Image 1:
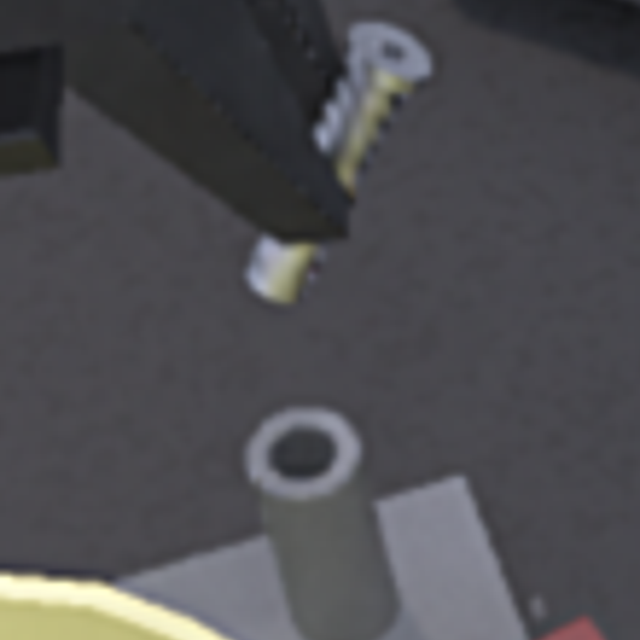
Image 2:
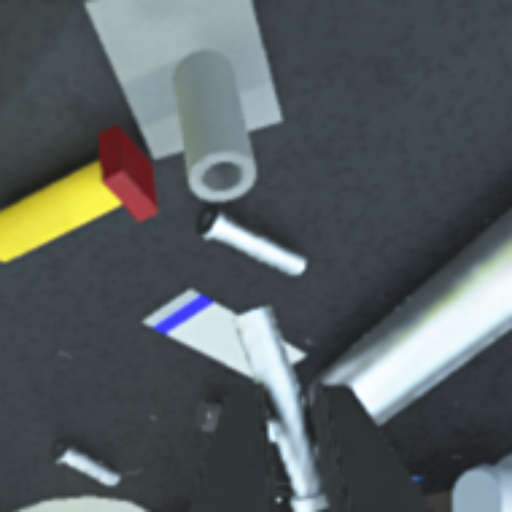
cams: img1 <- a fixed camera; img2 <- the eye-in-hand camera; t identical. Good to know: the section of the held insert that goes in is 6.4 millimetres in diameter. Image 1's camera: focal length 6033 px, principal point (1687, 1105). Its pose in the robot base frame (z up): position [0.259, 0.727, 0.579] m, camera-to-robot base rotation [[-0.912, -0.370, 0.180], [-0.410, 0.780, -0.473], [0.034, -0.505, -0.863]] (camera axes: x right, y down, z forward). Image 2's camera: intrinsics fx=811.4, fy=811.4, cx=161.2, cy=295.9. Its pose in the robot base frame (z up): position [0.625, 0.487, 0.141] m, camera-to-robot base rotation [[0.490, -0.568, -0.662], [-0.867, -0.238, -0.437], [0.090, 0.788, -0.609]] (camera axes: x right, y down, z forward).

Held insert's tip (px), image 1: (275, 281)
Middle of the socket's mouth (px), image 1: (302, 451)
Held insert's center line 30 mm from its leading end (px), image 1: (382, 65)
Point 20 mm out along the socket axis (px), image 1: (272, 340)
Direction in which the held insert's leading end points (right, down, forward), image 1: [-0.50, 0.67, 0.55]
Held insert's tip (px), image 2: (250, 312)
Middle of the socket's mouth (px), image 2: (223, 178)
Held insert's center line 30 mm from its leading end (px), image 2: (316, 490)
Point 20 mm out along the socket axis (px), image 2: (239, 262)
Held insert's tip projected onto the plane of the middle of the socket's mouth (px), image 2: (225, 185)
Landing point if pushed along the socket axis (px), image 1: (320, 446)

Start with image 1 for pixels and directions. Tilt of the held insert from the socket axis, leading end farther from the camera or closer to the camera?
Closer

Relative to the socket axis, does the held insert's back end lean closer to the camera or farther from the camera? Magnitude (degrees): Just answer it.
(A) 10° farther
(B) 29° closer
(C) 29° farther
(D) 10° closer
A

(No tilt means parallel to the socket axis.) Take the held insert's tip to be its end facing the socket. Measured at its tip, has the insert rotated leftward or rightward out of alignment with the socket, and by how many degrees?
Leftward, 33°

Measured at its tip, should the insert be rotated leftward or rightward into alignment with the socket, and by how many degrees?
Rightward, 33°
